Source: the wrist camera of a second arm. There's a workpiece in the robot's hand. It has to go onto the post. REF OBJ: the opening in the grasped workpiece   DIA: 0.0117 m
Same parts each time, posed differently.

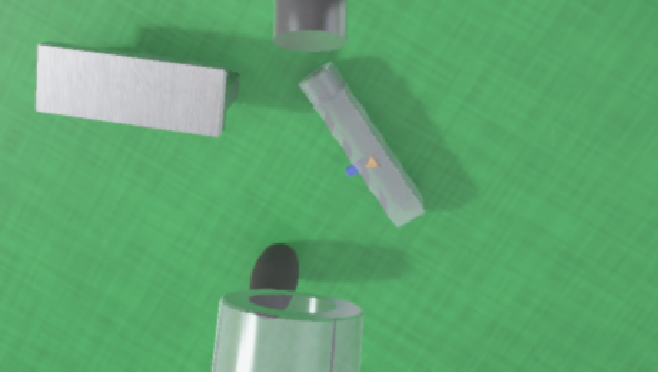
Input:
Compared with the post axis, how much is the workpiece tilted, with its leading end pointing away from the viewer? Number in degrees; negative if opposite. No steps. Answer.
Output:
-2
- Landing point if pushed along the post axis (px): [298, 37]

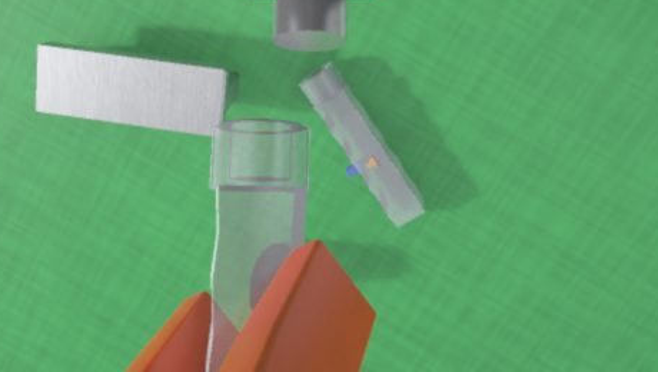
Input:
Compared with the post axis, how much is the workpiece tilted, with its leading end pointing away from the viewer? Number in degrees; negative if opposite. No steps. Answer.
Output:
1
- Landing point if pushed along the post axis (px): [263, 82]

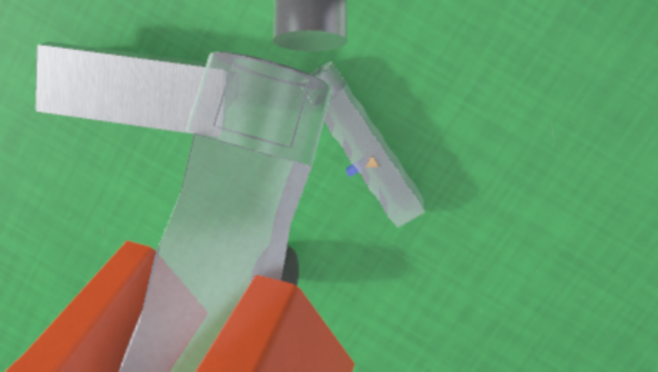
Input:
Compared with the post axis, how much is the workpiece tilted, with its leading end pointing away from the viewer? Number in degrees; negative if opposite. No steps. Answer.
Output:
-4
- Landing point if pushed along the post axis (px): [272, 38]

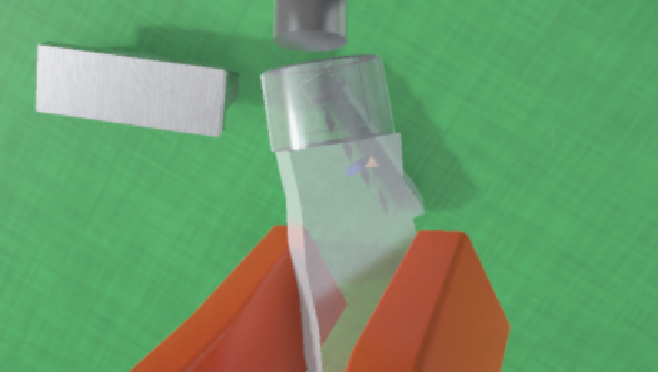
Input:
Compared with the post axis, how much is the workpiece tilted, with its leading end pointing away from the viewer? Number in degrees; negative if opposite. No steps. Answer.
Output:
-8
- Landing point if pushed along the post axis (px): [321, 45]

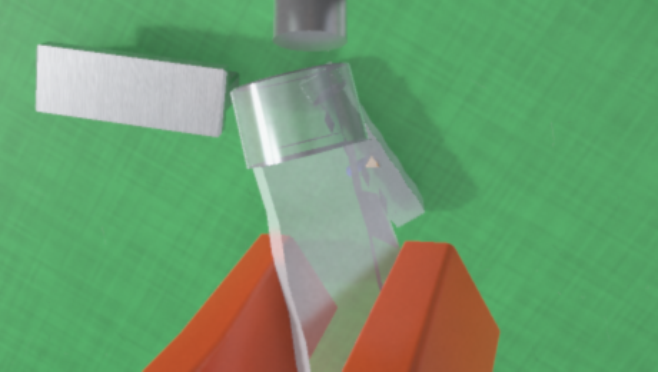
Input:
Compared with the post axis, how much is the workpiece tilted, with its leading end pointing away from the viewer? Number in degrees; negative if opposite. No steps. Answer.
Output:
-8
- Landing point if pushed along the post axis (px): [291, 45]

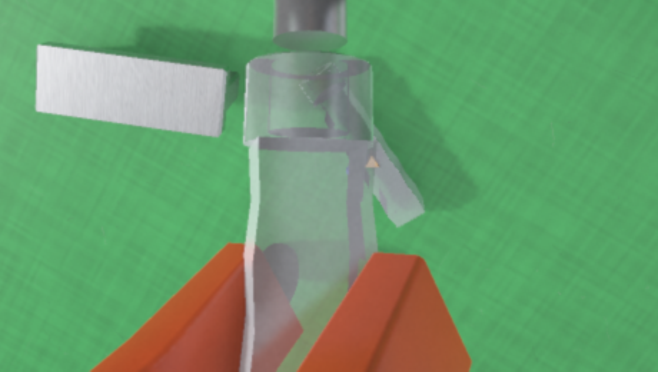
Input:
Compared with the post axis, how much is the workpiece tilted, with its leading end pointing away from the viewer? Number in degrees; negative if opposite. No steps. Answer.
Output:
0
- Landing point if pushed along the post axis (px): [310, 41]

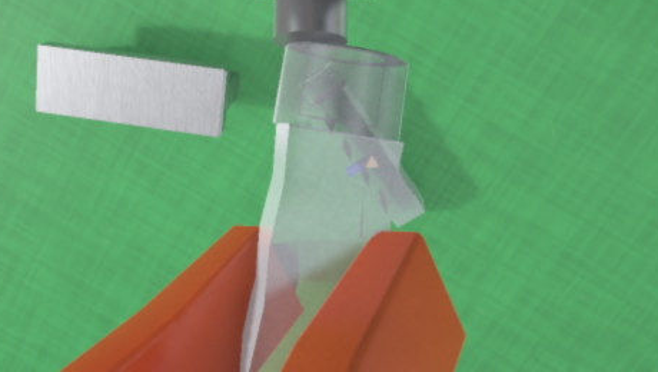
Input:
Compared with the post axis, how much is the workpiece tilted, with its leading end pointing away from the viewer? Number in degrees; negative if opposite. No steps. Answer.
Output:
-7
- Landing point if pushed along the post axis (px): [346, 42]
